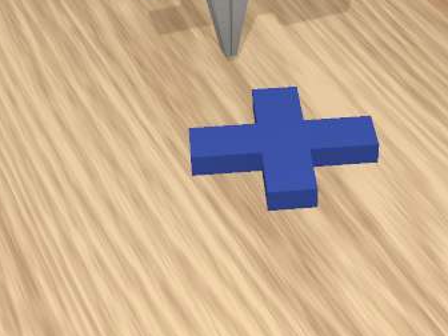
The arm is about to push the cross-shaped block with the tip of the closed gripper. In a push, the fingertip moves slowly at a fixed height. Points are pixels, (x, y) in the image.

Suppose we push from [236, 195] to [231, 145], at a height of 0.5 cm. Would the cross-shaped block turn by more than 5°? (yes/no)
yes

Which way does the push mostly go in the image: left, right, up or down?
up
